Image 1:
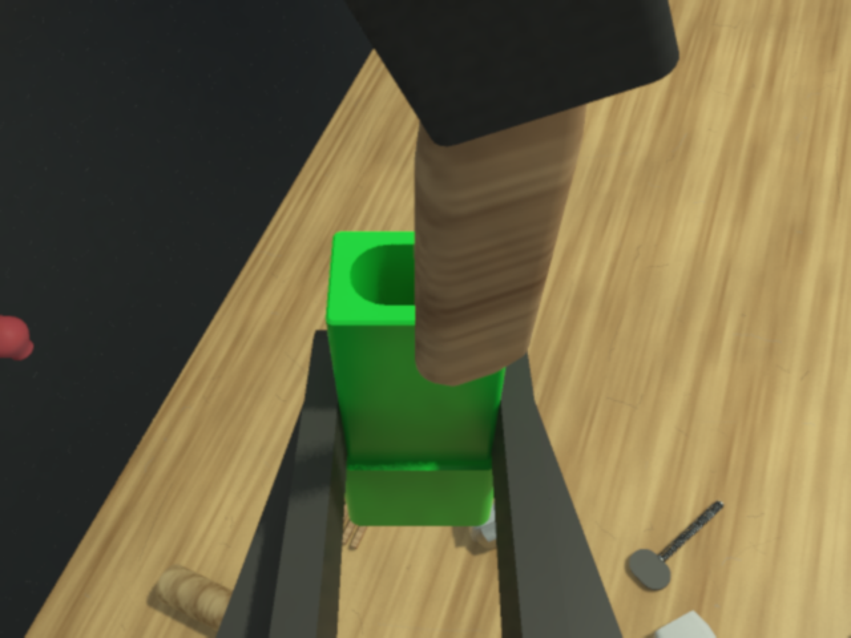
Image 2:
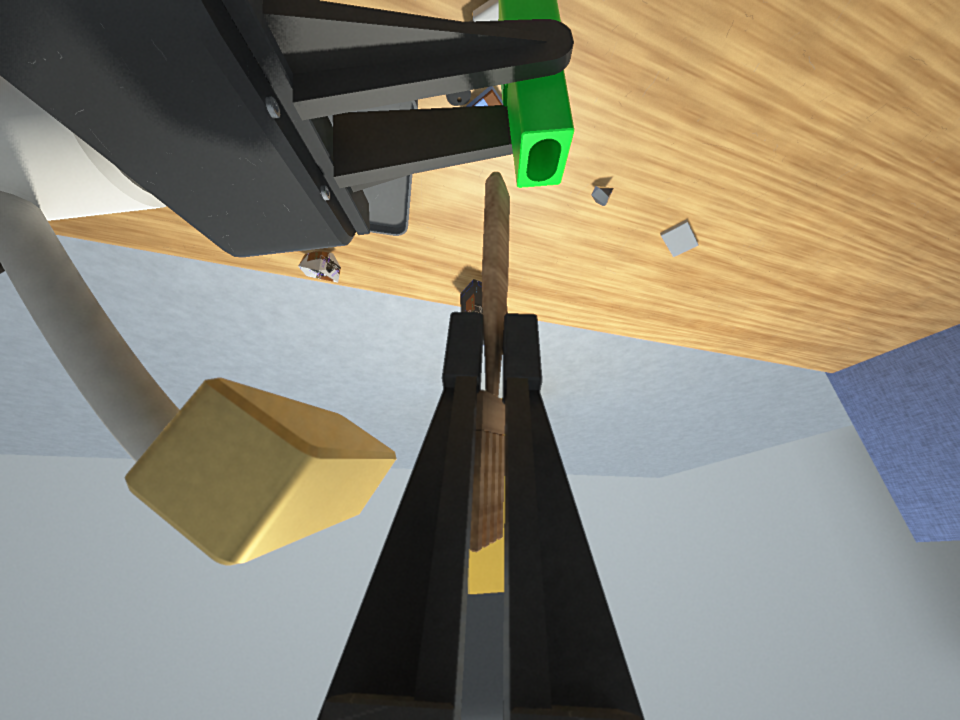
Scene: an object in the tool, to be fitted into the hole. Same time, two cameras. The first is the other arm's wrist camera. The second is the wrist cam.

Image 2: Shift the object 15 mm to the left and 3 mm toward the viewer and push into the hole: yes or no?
No. That move goes the wrong way. Tilt the object's tail end 6 degrees to the right, pivoting on its leading end. Twist it 20 degrees clockwise, as seen from its tail end. Shift the object 15 mm to the right and 3 mm toward the viewer. Then slide it straight in.
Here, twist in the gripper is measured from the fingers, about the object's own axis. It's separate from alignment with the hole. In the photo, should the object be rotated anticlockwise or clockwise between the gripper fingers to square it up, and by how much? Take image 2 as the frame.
It should be rotated 20° clockwise between the fingers.
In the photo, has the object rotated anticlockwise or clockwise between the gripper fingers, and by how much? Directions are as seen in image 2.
It has rotated 20° anticlockwise between the fingers.
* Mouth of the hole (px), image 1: [419, 274]
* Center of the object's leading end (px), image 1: [470, 366]
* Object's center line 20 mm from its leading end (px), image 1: [483, 267]
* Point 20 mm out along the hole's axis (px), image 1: [419, 150]
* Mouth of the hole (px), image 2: [543, 161]
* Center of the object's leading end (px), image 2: [498, 179]
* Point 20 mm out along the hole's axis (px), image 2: [551, 216]
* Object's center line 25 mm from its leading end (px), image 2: [496, 247]
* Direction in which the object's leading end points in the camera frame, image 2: [0.04, -0.97, 0.26]
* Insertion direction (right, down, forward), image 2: [-0.07, -0.96, 0.26]
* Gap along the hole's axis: 0 mm
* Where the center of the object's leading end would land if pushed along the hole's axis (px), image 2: [498, 178]
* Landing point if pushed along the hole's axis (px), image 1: [470, 368]
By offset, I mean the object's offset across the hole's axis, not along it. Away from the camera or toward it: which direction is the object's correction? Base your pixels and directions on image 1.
Away from the camera.
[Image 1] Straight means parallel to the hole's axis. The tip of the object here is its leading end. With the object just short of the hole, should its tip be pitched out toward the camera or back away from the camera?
Out toward the camera
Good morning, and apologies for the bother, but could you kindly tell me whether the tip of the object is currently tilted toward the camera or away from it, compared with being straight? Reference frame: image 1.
Away
